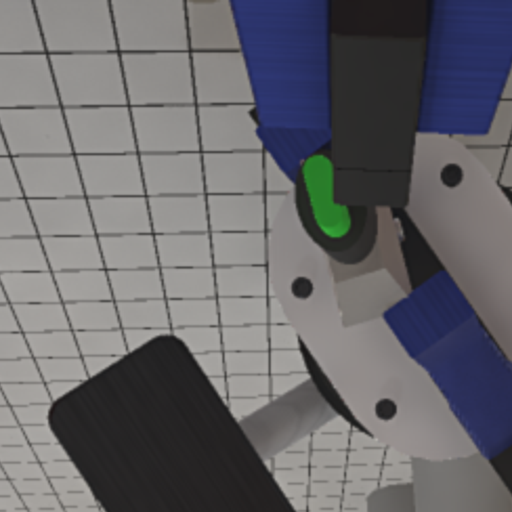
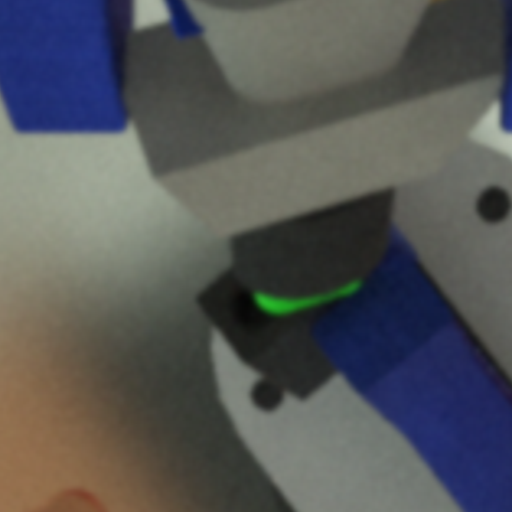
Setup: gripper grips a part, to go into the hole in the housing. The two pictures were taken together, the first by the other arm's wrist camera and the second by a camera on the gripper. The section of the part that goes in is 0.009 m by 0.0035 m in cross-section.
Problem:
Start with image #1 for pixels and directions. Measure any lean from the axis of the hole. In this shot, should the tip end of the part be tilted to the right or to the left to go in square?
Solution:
It should be tilted to the right.

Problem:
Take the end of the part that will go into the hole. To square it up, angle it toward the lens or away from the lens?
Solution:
Away from the lens

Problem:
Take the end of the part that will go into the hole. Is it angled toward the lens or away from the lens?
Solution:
Toward the lens

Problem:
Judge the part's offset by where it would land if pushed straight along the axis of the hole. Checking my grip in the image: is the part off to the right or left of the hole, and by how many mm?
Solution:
Left, 5.6 mm

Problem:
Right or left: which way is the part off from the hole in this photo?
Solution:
It's off to the left.

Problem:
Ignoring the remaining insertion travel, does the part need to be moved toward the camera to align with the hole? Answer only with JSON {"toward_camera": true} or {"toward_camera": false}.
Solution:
{"toward_camera": true}
